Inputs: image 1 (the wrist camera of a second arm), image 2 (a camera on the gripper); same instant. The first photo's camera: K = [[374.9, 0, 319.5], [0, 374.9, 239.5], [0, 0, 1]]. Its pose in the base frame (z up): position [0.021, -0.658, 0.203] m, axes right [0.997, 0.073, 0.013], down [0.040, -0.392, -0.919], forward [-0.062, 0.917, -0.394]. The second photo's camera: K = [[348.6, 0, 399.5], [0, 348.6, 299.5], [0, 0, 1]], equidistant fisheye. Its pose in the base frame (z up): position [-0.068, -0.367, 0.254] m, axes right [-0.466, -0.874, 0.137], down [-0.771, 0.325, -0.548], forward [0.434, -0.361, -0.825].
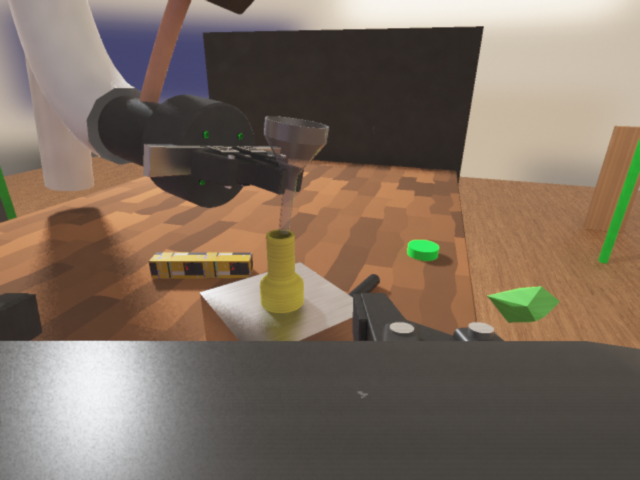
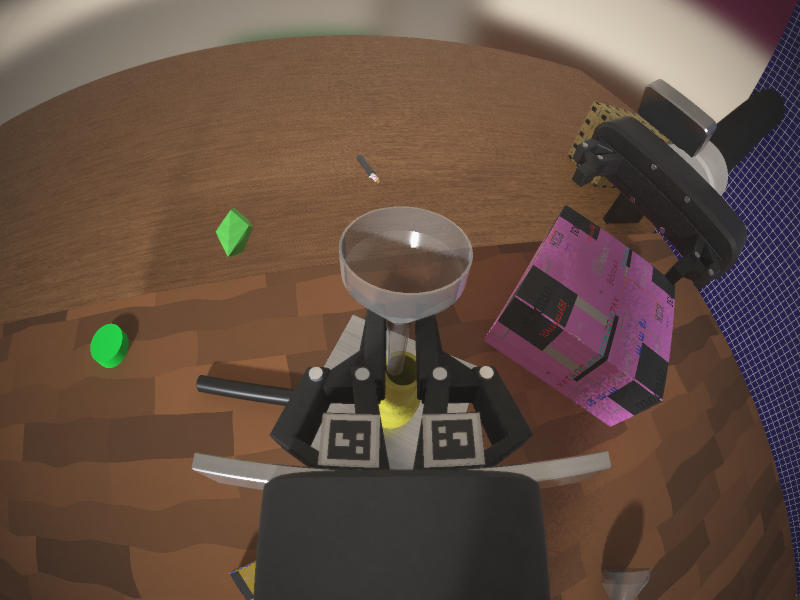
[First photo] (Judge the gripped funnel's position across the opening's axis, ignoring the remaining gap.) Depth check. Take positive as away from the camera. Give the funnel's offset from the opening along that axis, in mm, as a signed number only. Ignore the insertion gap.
+2.9
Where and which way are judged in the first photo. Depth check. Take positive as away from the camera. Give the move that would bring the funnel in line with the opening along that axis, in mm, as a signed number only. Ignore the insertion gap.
-2.9
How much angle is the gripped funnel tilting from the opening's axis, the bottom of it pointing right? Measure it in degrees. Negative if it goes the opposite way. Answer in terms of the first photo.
-8.0
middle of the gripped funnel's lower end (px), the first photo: (283, 232)
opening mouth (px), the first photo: (280, 234)
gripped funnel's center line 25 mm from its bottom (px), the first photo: (287, 198)
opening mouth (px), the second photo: (402, 369)
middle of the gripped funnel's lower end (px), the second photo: (394, 368)
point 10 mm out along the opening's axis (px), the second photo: (405, 361)
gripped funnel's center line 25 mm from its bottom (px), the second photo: (397, 339)
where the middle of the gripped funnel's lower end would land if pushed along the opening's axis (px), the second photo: (394, 369)
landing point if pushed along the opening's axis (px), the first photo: (283, 232)
